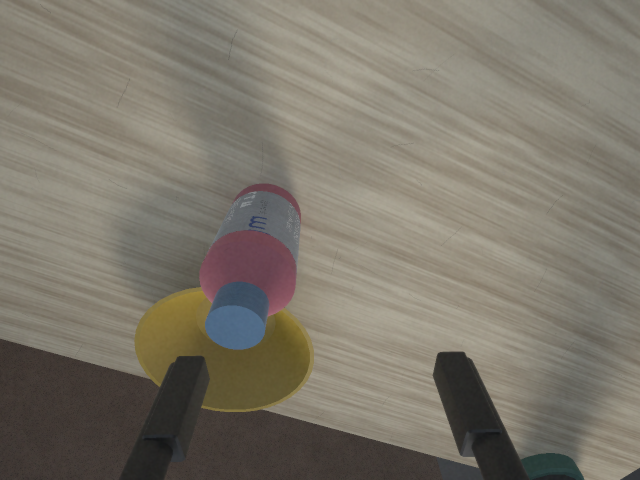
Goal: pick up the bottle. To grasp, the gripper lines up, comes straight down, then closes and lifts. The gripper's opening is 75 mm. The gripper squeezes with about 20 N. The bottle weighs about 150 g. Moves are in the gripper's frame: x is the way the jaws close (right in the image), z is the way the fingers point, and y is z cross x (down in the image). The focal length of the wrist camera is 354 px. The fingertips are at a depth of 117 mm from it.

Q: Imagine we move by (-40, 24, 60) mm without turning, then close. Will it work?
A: Yes

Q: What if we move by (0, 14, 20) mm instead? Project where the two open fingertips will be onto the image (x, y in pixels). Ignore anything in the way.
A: (226, 350) and (414, 347)

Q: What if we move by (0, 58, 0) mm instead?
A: (231, 463) and (413, 460)

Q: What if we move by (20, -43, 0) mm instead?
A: (253, 257) and (531, 252)

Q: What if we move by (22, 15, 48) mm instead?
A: (287, 305) and (447, 303)

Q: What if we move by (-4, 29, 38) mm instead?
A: (231, 344) and (393, 342)

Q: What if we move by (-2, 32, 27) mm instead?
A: (232, 367) and (401, 364)
